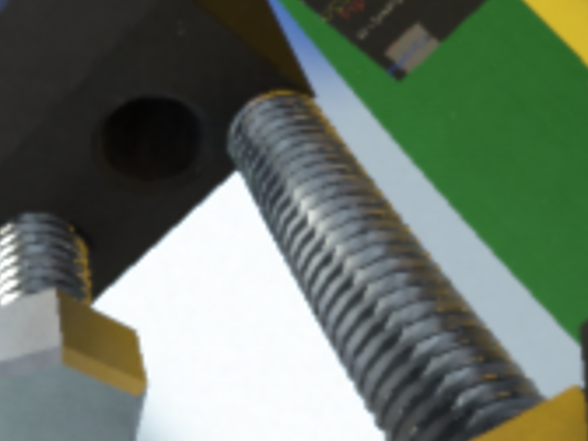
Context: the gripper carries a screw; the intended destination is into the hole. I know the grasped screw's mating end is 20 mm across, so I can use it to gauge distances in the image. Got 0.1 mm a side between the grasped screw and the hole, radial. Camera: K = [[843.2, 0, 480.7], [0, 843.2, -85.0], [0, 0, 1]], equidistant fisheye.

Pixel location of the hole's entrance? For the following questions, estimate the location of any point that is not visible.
(153, 146)
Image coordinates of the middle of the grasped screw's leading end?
(276, 133)
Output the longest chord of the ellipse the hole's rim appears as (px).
105 px
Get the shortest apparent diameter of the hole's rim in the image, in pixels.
85 px
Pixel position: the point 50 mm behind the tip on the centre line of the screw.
(383, 304)
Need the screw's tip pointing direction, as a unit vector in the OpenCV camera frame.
[-0.49, -0.29, 0.82]
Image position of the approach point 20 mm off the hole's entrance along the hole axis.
(168, 216)
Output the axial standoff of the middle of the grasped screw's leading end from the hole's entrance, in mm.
3 mm
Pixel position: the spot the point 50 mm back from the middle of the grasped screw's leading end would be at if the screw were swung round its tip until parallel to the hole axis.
(364, 327)
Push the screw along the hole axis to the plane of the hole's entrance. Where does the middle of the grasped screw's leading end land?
(272, 123)
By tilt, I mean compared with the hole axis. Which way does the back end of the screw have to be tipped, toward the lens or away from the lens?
Away from the lens
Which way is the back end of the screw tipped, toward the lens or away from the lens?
Toward the lens
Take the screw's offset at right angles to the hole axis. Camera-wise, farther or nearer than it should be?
Farther
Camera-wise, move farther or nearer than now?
Nearer
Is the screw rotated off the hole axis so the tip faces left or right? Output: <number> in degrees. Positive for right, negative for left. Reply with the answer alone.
-4
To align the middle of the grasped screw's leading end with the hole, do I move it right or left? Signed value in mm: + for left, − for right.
23
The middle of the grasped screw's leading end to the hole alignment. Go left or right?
Left
